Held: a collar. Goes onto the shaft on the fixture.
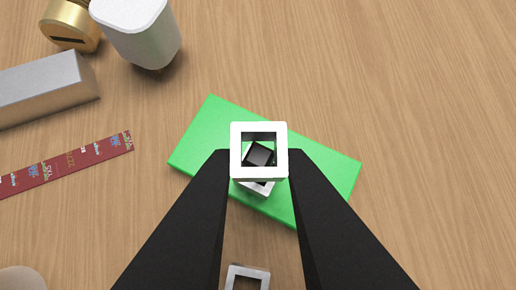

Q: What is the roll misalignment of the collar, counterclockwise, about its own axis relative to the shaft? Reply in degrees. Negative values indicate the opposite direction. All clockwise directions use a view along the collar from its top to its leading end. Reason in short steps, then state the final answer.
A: Across its leading end, its midline runs from x=233, y=157 to x=282, y=156
Matched to the shaft, that would run from x=236, y=146 to x=280, y=168
So it's rolled about 27° counterclockwise
So: 27
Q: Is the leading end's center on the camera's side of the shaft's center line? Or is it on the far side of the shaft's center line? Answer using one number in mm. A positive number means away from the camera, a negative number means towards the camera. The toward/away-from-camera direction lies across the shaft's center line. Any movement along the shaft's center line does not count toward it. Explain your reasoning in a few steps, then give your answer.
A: Leading end at x=258, y=157, shaft at x=259, y=156
Gap along the axis ≈ 1.3 mm
Pushed straight on, it lands at x=258, y=157
Its miss has a component of 1.7 px towards the camera
Scale that way ≈ 1.93 px/mm
Offset = 1.7 / 1.93 = 0.9 mm
So: -0.9
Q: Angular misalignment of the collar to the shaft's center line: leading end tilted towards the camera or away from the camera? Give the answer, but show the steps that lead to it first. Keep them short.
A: Leading end at x=258, y=157
10 mm back along its center line: x=258, y=152
If it were straight, that would be at x=258, y=151
The difference has a component of 1.7 px towards the camera
At about 2.08 px/mm, that's 1.7 / 2.08 = 0.8 mm
Its top leans asin(0.8 / 10) = 5° that way, so its leading end points away from the camera
So: away
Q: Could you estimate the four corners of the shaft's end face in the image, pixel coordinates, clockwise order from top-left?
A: x=254, y=144, x=271, y=152, x=263, y=168, x=246, y=160
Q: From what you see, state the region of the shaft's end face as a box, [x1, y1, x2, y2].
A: [246, 144, 271, 168]
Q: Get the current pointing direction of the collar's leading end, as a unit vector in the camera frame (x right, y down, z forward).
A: [-0.02, 0.23, 0.97]
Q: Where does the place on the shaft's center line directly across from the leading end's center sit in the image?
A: x=259, y=155
